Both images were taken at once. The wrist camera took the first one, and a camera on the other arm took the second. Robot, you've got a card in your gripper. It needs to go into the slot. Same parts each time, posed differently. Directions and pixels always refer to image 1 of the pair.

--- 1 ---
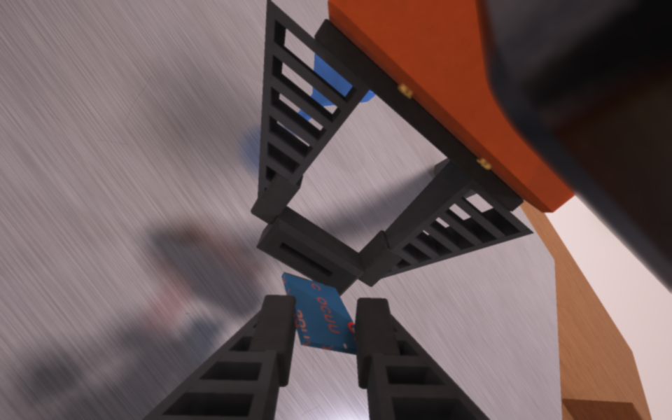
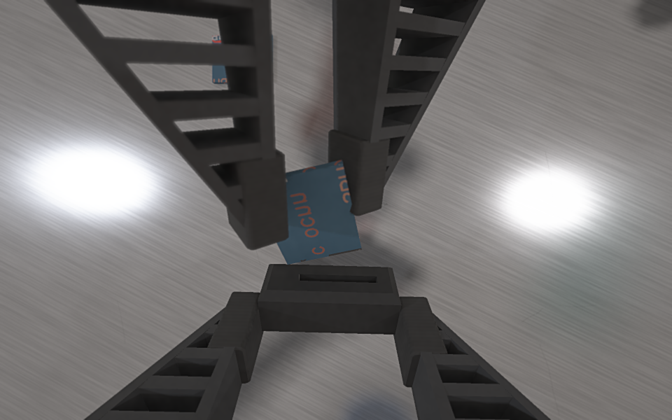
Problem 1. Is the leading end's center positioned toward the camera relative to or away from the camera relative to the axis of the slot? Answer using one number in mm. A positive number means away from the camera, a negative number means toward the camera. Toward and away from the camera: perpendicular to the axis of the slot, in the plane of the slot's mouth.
+5.8
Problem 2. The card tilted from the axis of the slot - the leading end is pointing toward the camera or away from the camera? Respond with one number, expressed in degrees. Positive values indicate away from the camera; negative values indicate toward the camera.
+2
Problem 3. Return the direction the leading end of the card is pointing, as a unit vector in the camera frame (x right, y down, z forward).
[-0.33, -0.40, 0.85]

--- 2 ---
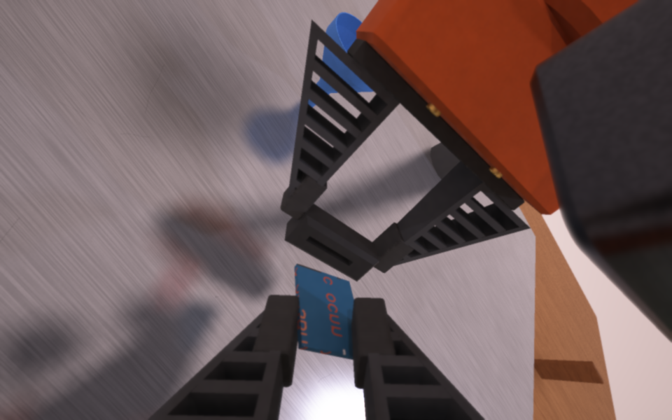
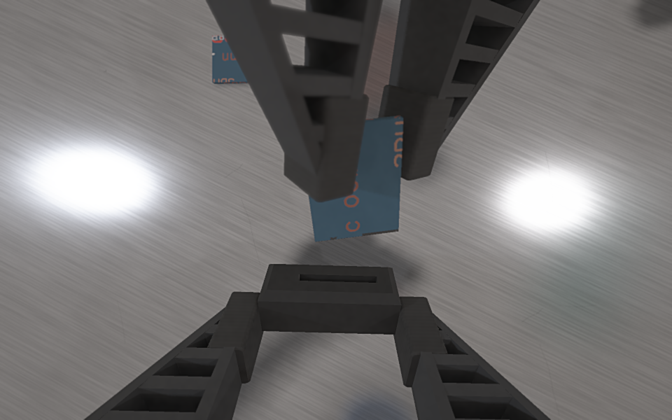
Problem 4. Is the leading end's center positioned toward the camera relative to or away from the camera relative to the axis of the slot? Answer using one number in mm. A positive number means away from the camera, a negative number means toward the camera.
-2.9
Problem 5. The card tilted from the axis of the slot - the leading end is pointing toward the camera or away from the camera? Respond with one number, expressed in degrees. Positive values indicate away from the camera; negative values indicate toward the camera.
-4
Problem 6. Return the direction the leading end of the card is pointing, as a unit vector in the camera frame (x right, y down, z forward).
[-0.16, -0.56, 0.81]

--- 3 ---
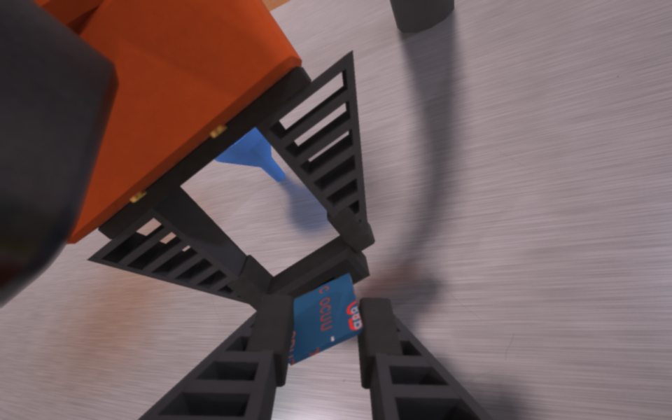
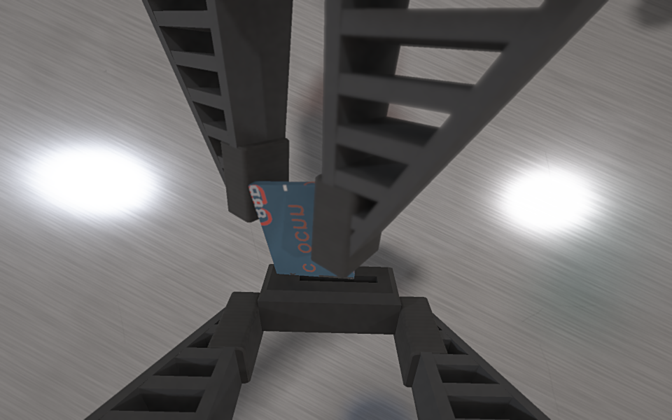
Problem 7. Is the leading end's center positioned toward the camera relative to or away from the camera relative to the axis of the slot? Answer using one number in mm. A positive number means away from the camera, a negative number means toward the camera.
-6.0
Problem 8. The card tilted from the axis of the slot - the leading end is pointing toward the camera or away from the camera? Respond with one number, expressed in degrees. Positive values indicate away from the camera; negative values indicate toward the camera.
+9
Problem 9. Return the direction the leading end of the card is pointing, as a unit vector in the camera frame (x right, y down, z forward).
[-0.08, -0.27, 0.96]

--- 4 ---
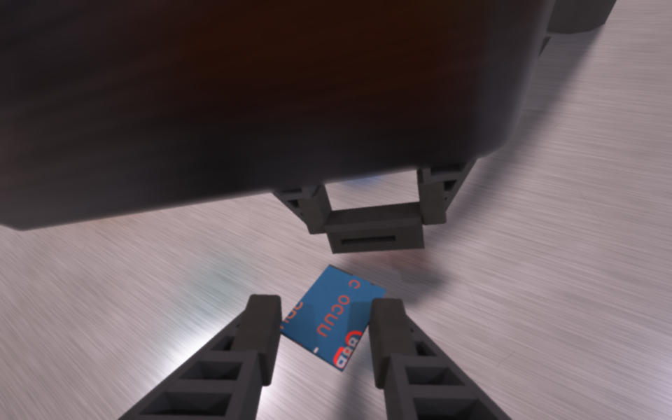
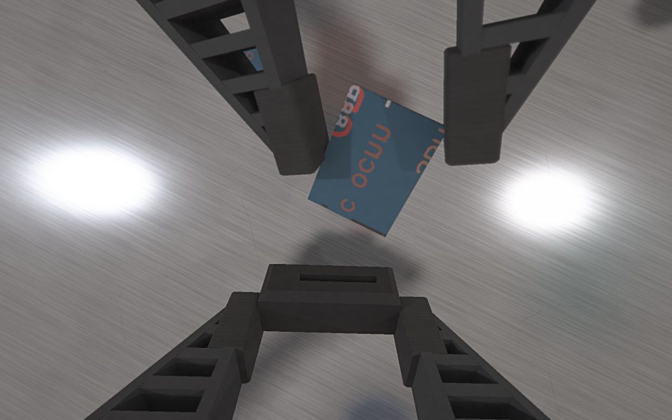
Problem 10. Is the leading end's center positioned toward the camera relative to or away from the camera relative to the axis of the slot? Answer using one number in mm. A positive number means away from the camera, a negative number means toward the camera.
+1.6
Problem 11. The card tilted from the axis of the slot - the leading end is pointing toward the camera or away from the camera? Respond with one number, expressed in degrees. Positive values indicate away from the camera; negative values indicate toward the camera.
-7
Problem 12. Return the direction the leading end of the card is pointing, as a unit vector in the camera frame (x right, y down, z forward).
[0.51, -0.52, 0.69]

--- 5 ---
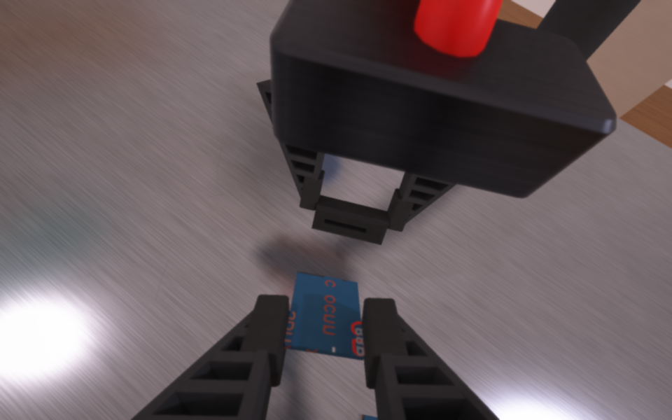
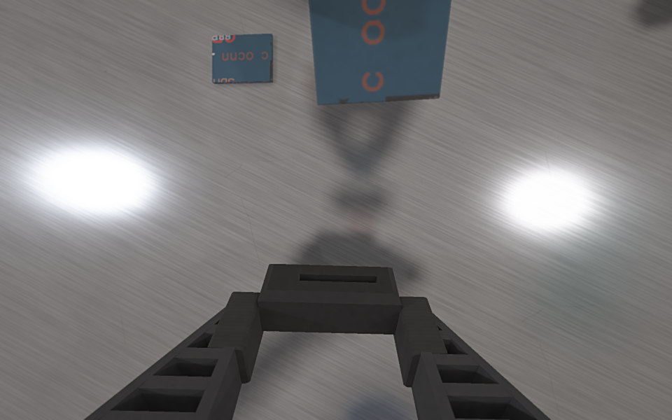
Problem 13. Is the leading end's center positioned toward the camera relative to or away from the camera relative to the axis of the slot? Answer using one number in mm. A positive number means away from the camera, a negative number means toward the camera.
-6.9
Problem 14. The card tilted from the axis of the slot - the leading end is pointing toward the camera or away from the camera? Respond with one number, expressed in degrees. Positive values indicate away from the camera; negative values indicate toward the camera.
0
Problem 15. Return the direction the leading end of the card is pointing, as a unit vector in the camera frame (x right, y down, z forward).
[0.00, -0.47, 0.89]
